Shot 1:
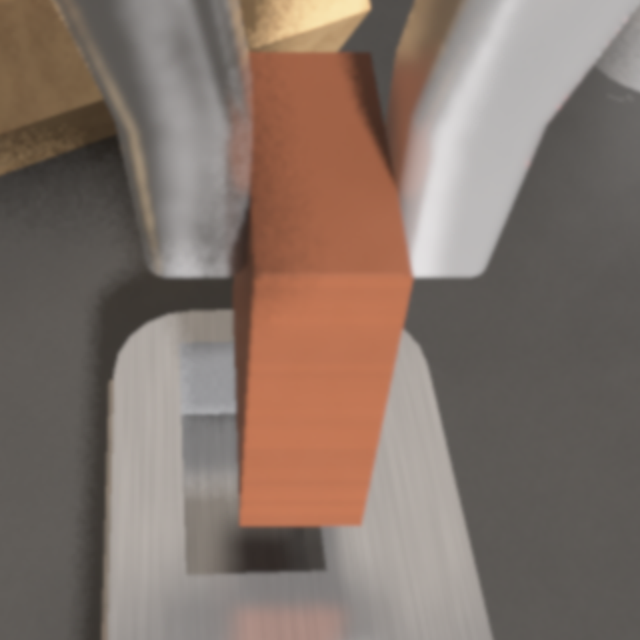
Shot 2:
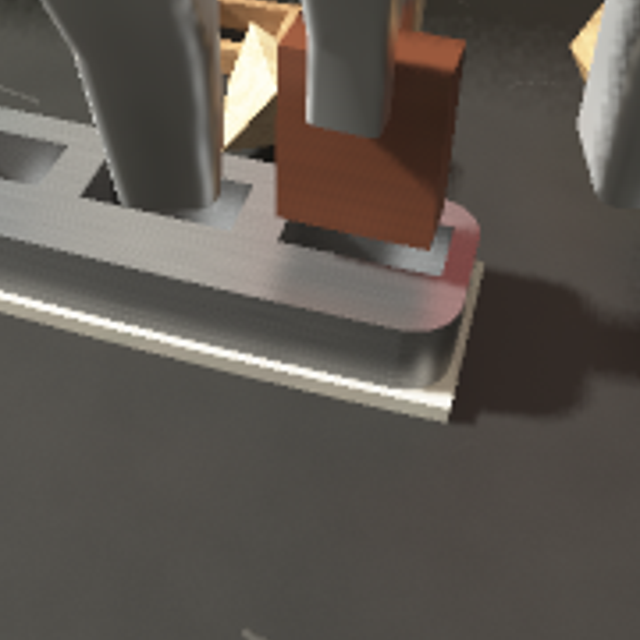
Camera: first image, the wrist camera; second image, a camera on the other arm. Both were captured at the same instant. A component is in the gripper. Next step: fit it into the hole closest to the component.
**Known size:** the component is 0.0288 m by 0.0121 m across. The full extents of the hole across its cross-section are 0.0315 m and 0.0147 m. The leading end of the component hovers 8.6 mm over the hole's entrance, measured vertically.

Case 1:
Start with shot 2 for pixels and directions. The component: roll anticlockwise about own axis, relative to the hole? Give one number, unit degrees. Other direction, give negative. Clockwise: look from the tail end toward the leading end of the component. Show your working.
Across its leading end, its midline runs from (285, 196) to (436, 230)
Matched to the hole, that would run from (284, 198) to (437, 228)
So it's rolled about 2° clockwise
=> -2

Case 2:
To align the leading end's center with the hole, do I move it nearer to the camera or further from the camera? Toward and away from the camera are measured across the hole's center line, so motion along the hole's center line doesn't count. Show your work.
Shot 2: leading end at (360, 213), hole at (367, 234)
Shot 1: leading end at (291, 407), hole at (246, 446)
Let g be the gap along the axis, d the offset away from shot 2's camera, and s the offset to the right in shot 2
s ≈ -1.7 mm
In shot 2 it looks 3.7 mm out along the axis: 0.75 g + 0.66 d = 3.7
In shot 1 it looks 4.6 mm across the axis (right is positive): -0.96 d - 0.27 s = 4.6
Solving: g = 8.7 mm, d = -4.3 mm
=> further
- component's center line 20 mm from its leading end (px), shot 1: (304, 283)
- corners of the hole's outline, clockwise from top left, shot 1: (179, 342), (296, 339), (326, 570), (185, 575)
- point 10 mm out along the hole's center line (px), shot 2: (371, 193)
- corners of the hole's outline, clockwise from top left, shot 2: (298, 194), (454, 227), (441, 276), (277, 241)
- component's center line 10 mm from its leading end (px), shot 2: (363, 170)
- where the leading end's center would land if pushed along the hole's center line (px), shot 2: (356, 248)
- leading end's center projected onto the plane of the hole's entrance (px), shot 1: (286, 453)

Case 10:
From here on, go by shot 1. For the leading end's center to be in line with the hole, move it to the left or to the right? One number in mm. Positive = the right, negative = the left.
-4.7

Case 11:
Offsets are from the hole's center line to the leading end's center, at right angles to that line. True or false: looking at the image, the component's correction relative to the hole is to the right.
False
